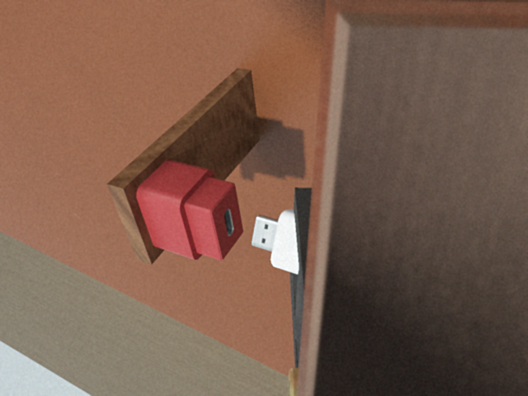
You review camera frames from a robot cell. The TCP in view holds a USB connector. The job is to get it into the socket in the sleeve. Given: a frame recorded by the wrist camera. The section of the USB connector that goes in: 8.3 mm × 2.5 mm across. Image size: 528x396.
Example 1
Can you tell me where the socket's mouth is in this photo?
(228, 222)
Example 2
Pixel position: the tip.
(255, 229)
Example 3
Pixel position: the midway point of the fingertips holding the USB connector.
(314, 234)
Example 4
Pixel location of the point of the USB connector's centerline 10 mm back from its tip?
(291, 240)
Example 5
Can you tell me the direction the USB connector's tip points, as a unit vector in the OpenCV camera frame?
[-0.88, -0.24, 0.41]
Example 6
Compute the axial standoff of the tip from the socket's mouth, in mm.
8.6 mm
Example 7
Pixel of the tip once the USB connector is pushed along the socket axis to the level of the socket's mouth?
(226, 221)
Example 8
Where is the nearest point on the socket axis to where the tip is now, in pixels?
(257, 230)
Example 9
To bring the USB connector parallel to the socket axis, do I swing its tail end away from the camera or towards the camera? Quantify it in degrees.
0 degrees
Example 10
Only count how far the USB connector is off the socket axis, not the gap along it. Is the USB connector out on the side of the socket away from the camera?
No
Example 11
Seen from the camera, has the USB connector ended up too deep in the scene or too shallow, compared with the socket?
Too shallow
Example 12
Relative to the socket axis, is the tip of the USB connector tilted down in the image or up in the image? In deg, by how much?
up, 1 degree
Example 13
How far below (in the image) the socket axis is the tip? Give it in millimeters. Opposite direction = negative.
-0.2
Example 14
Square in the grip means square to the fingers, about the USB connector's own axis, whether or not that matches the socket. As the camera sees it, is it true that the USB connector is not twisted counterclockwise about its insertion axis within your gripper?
Yes
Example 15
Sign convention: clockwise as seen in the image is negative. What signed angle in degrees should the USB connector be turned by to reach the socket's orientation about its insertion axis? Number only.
35
